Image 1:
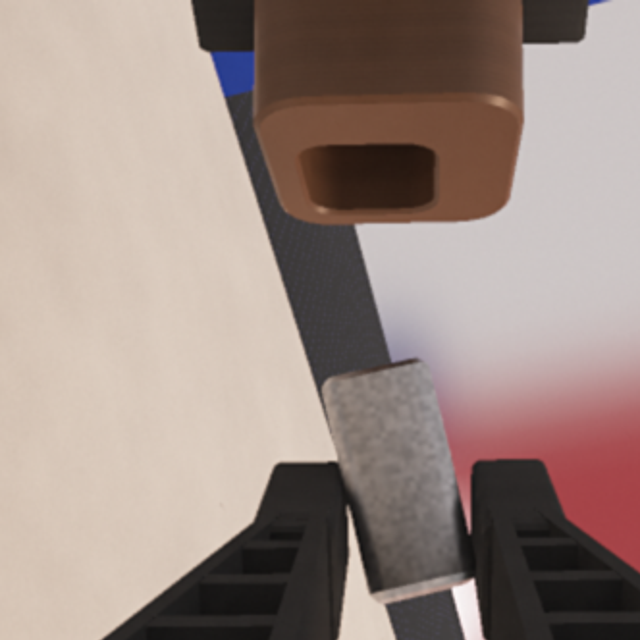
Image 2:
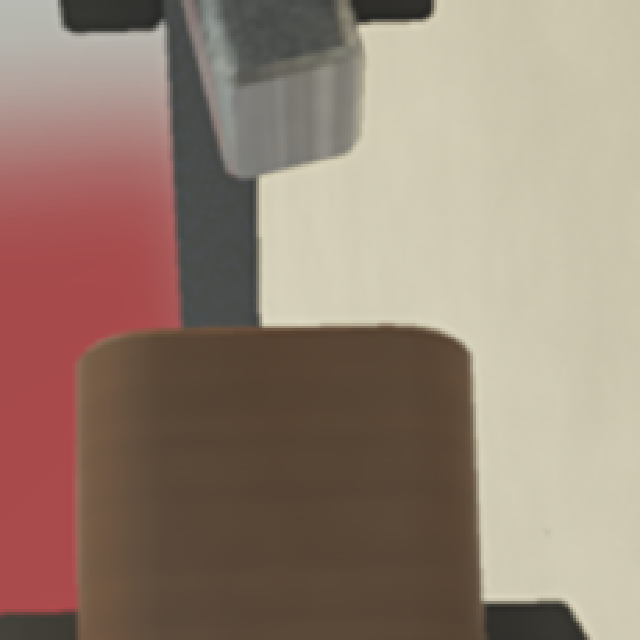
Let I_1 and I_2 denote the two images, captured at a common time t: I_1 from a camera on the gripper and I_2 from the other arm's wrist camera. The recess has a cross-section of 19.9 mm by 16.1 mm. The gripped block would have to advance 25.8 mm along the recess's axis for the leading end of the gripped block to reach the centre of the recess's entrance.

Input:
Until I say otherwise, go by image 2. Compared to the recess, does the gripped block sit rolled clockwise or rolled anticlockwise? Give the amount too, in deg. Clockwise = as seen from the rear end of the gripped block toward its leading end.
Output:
1 degree clockwise
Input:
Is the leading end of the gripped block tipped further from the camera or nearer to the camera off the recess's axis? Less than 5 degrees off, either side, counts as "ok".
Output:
ok
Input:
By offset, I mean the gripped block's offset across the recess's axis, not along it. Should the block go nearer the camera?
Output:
No
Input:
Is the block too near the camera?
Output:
Yes
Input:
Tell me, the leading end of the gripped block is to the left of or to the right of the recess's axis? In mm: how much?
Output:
0.6 mm left
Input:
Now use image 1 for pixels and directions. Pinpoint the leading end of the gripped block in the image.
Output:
(375, 382)
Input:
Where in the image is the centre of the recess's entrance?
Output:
(369, 182)
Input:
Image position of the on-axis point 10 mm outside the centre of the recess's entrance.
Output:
(370, 260)
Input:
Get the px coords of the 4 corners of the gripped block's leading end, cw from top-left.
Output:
(326, 378), (419, 356), (418, 385), (335, 405)
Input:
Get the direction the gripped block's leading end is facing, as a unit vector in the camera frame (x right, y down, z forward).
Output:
[-0.23, -0.97, 0.11]
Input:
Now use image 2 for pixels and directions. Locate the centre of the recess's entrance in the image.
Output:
(309, 423)
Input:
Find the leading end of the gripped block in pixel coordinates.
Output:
(295, 123)
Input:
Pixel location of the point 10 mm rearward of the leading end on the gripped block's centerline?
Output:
(267, 19)
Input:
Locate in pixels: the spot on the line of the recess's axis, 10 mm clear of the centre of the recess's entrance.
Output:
(306, 311)
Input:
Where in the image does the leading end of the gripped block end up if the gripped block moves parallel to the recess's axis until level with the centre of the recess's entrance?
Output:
(302, 412)
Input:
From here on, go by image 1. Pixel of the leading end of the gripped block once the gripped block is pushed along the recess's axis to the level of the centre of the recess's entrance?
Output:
(373, 173)
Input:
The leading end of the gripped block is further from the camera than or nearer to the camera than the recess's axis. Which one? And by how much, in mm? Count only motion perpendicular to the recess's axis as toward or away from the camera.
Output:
2.6 mm nearer
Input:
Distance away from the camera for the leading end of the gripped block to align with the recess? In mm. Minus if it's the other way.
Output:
2.6
